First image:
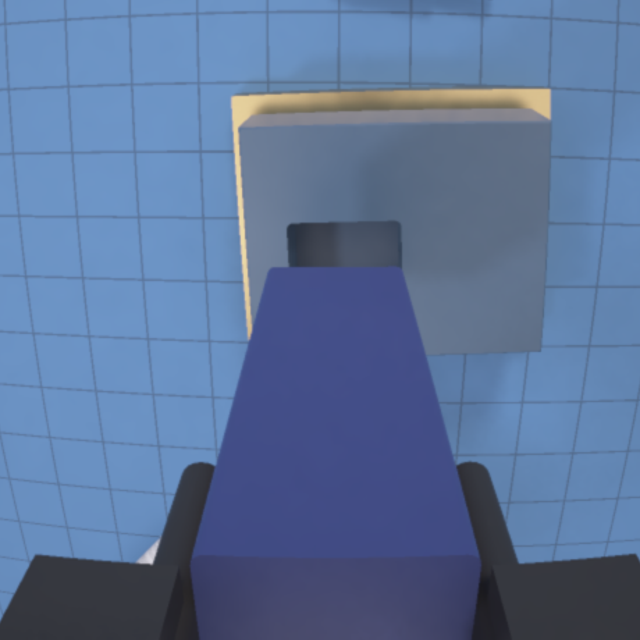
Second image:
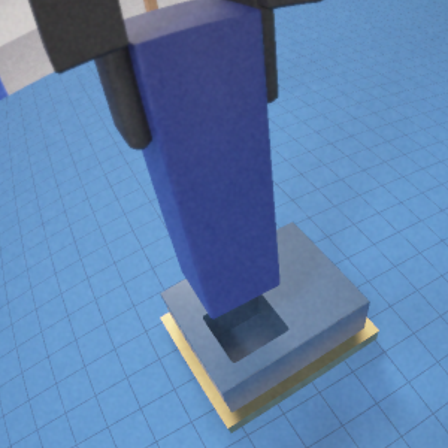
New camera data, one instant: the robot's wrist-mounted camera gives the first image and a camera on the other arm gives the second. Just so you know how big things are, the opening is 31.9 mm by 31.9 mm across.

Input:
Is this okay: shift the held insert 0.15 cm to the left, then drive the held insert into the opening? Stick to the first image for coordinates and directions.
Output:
Not yet. That move goes the wrong way. Move the held insert 0.15 cm to the right. Then guide it straight in.
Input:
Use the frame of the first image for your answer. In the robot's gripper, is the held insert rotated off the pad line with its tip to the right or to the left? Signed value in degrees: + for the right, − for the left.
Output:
0
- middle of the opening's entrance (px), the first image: (345, 276)
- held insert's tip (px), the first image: (335, 330)
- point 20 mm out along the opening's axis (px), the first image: (343, 302)
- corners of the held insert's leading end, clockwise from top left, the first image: (267, 267), (403, 266), (399, 389), (271, 389)
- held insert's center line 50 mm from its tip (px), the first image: (335, 434)
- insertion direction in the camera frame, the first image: [0.05, -0.29, 0.96]
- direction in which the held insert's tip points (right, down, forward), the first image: [0.01, -0.26, 0.97]
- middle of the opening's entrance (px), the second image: (244, 322)
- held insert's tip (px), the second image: (229, 276)
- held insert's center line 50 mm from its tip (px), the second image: (208, 178)
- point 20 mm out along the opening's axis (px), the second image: (238, 299)
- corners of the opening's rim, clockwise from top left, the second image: (201, 316), (255, 285), (290, 329), (233, 364)
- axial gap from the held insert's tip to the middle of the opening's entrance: 3.85 cm
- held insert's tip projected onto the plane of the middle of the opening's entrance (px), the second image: (242, 324)
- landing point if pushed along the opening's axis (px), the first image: (340, 276)
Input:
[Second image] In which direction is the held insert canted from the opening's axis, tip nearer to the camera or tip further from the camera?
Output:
nearer
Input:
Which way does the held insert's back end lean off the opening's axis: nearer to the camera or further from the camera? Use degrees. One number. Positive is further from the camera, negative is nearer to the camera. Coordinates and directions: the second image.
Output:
+2
